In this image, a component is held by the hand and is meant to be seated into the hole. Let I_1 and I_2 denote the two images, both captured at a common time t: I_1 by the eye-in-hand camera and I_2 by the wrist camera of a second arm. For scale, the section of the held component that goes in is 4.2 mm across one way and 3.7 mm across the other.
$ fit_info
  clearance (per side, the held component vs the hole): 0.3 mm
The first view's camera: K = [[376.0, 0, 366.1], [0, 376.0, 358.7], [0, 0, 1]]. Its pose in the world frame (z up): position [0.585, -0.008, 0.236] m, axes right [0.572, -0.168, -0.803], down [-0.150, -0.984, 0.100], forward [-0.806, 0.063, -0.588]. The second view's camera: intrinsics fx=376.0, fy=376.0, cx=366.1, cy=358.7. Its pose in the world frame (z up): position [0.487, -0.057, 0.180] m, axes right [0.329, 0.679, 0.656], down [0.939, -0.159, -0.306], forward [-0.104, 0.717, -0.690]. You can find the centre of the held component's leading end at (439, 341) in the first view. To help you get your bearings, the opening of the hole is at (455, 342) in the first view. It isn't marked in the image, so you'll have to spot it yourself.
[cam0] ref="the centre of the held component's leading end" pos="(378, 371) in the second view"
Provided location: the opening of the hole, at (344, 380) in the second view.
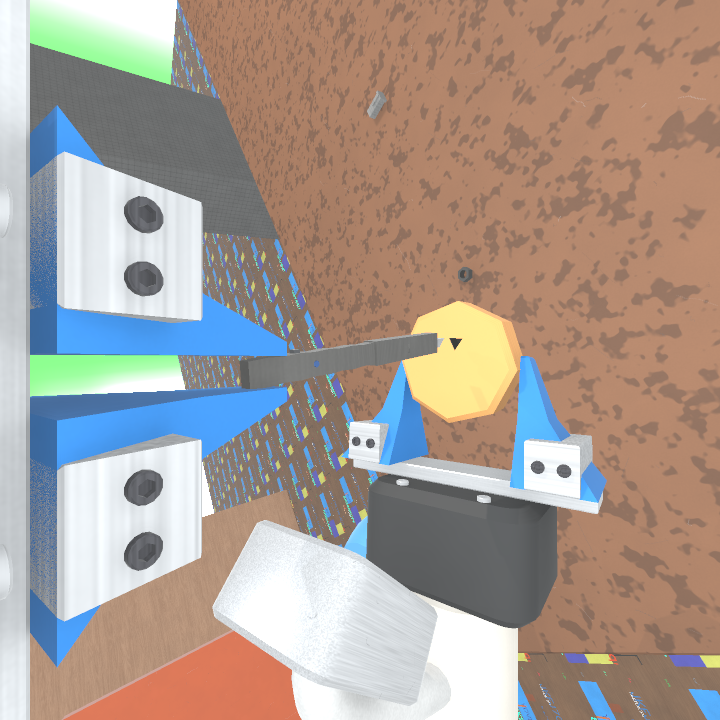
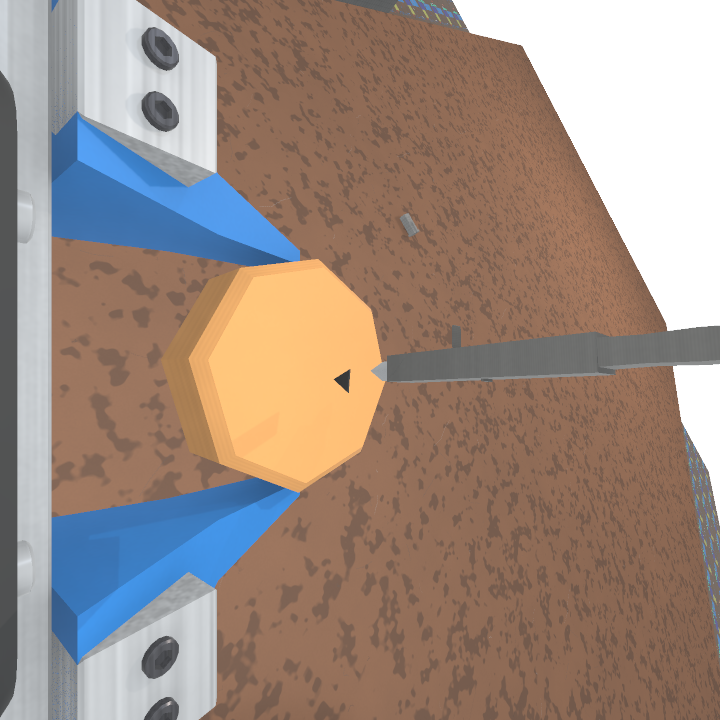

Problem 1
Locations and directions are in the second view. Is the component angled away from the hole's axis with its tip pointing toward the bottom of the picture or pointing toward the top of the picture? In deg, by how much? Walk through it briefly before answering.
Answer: Tip at (378, 371)
50 mm back along its center line: (667, 349)
If it were straight, that would be at (673, 374)
The difference has a component of 23.2 px toward the top of the picture
At about 8.13 px/mm, that's 23.2 / 8.13 = 2.9 mm
Its back end leans asin(2.9 / 50) = 3° that way, so its tip points toward the bottom of the picture
So: 3 degrees down
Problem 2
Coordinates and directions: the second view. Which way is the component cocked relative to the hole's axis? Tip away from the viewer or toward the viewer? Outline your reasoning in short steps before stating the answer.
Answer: If it were straight, the component would be seen about 48° from end-on
It's seen about 44° from end-on
Its back end leans 48 - 44 = 4° toward the viewer, so its tip points away from the viewer
So: away
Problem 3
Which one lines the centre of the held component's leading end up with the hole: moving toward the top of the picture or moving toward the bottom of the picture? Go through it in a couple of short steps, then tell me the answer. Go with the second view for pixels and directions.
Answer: Tip at (378, 371), hole at (344, 380)
Gap along the axis ≈ 10.0 mm
Pushed straight in, it lands at (346, 370)
Its miss has a component of 9.5 px toward the top of the picture
Scale that way ≈ 4.25 px/mm
Offset = 9.5 / 4.25 = 2.2 mm
So: down
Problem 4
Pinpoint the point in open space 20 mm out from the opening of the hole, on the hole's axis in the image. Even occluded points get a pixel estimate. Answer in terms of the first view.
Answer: (433, 343)
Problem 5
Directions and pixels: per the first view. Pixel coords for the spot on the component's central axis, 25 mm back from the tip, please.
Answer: (404, 347)
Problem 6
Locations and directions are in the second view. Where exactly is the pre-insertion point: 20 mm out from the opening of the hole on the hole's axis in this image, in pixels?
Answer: (413, 382)
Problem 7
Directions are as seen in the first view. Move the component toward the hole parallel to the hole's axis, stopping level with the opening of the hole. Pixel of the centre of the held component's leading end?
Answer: (450, 340)
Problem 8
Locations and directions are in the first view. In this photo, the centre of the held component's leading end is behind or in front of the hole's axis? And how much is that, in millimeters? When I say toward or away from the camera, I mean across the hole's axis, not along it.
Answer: 2.2 mm behind
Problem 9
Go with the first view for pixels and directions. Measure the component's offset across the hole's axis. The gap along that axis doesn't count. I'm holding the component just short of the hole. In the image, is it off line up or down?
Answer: up
